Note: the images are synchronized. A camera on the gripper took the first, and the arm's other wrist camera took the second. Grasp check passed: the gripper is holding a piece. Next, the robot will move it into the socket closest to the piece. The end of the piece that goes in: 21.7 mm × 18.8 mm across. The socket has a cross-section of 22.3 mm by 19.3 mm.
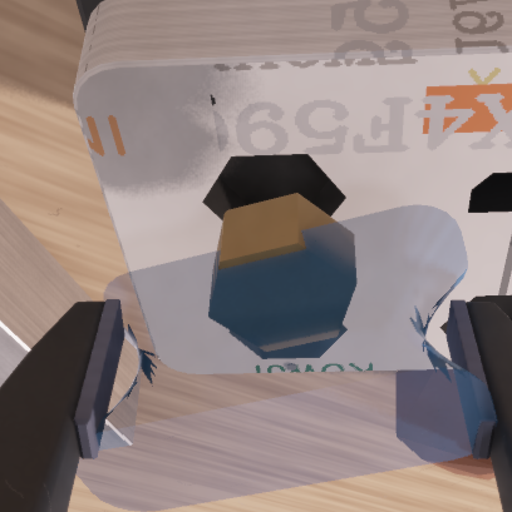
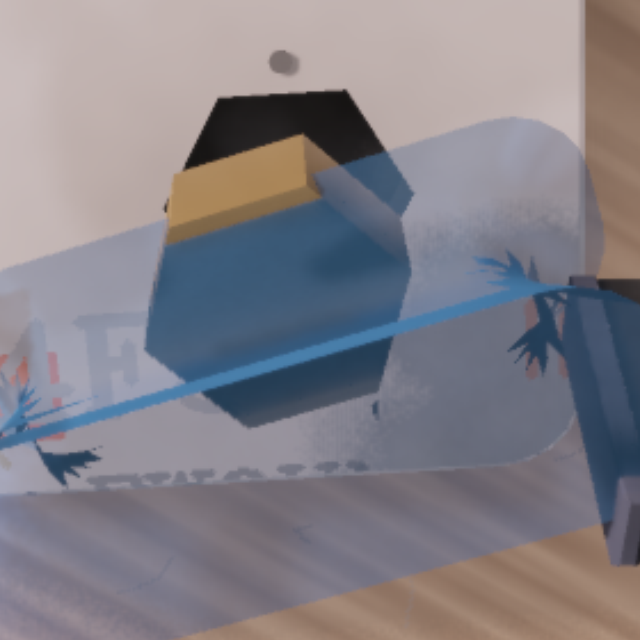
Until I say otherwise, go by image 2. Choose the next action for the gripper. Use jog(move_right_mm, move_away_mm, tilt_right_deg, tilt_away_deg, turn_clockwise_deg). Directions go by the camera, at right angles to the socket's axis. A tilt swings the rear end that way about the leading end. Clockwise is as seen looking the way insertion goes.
jog(1.5, -1.2, 1, -9, 15)
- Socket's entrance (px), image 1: [274, 199]
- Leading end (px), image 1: [282, 247]
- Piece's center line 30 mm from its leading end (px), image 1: [278, 407]
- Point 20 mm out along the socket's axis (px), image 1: [271, 305]
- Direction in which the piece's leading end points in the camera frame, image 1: [0.01, -0.72, 0.69]
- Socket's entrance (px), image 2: [288, 201]
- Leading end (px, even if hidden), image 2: [274, 248]
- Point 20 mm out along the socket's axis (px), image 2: [294, 267]
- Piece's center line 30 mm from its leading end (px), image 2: [281, 443]
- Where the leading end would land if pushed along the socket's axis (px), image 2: [272, 215]
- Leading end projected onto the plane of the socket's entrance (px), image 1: [283, 194]
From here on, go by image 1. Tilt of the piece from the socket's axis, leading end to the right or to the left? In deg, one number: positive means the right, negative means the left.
0.3
